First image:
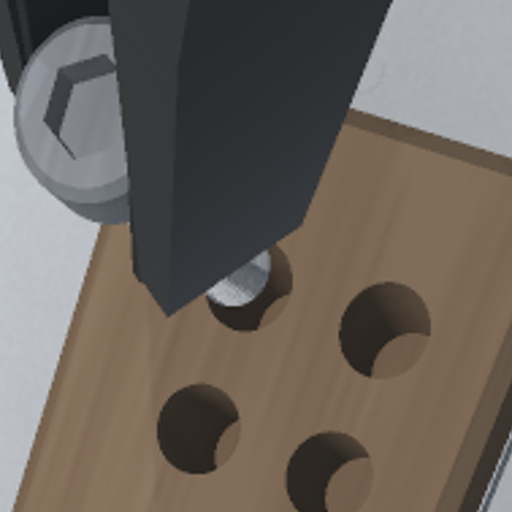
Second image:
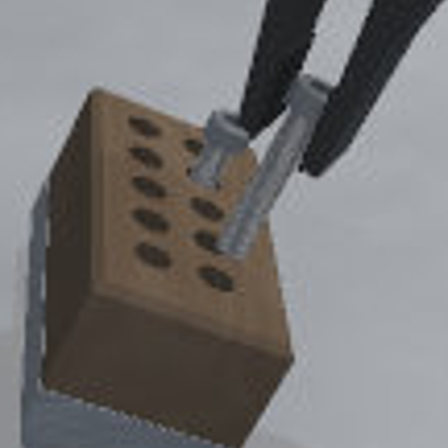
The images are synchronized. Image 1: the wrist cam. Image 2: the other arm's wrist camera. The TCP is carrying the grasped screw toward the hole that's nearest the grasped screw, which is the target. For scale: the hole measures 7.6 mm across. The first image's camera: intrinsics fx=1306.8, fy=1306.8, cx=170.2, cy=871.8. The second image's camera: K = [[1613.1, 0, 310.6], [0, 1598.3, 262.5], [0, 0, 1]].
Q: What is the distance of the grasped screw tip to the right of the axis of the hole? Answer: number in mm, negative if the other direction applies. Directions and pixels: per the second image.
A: -0.4
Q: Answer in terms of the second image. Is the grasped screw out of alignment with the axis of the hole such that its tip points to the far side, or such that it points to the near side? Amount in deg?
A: 0 degrees
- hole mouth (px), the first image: (248, 284)
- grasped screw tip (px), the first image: (234, 268)
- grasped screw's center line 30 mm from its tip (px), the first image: (120, 141)
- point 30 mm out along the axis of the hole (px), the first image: (145, 173)
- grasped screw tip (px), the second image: (229, 250)
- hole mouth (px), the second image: (216, 278)
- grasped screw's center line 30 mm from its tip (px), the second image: (306, 114)
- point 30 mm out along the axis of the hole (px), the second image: (291, 144)
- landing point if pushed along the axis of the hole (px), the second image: (214, 277)
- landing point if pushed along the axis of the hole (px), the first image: (251, 286)
